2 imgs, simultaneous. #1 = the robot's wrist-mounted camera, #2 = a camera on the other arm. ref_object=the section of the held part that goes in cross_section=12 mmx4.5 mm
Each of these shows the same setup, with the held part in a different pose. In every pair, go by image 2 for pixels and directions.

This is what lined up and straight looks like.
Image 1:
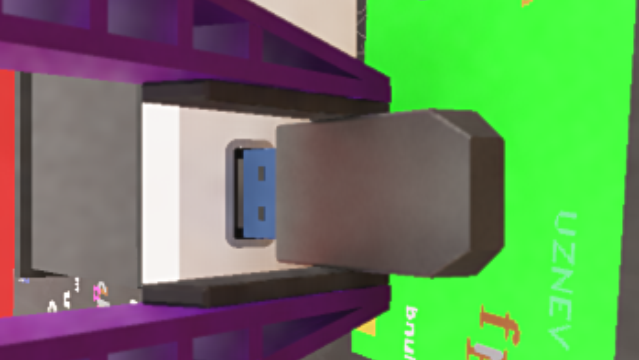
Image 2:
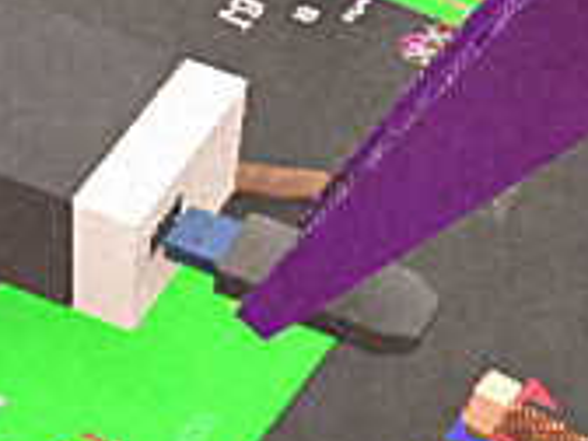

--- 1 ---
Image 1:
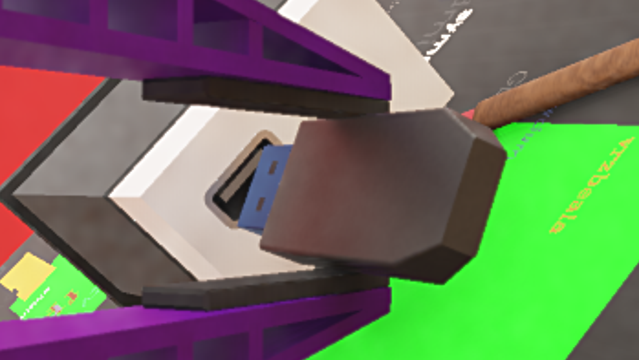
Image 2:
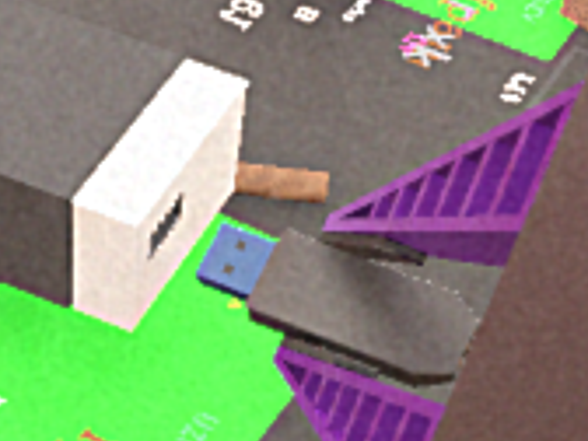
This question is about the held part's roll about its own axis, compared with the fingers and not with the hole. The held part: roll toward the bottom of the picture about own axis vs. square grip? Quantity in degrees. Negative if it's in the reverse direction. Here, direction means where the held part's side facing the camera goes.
-20
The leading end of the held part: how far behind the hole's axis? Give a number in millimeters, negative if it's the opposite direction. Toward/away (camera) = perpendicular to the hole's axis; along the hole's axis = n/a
-3
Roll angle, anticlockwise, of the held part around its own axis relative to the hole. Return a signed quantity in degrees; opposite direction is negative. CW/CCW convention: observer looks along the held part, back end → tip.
+23
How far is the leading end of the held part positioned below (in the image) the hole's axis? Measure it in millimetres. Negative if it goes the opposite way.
+2
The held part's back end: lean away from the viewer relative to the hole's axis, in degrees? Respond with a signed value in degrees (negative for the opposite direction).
-2
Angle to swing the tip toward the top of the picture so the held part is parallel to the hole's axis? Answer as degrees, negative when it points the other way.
0
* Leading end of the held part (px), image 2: [209, 252]
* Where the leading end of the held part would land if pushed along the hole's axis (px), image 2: [158, 233]
